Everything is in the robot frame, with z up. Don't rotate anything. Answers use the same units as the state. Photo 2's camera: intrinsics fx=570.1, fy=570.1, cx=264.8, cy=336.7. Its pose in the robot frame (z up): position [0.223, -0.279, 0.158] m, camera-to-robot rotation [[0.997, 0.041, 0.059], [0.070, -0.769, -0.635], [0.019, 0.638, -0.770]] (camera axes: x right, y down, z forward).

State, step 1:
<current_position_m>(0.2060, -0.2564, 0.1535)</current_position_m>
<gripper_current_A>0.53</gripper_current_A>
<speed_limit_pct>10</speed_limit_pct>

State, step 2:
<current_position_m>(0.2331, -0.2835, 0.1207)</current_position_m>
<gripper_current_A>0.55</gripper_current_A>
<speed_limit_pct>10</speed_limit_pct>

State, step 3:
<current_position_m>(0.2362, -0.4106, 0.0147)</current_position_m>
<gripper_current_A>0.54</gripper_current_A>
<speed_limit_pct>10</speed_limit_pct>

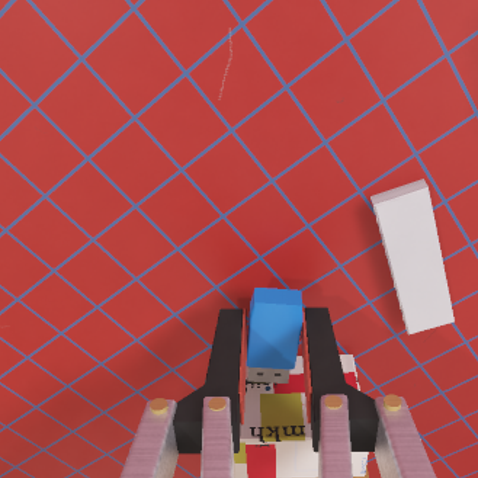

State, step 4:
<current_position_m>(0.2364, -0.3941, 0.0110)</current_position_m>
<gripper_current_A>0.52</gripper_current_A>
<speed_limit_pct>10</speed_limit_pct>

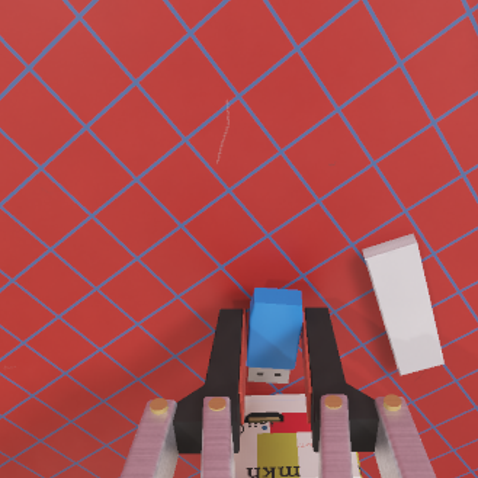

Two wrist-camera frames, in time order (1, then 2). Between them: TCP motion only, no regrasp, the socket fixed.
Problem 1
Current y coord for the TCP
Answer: -0.3941

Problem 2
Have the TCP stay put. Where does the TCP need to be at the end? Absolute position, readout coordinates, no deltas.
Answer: (0.2364, -0.3941, 0.0110)

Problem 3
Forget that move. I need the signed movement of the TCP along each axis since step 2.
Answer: (0.0033, -0.1106, -0.1097)
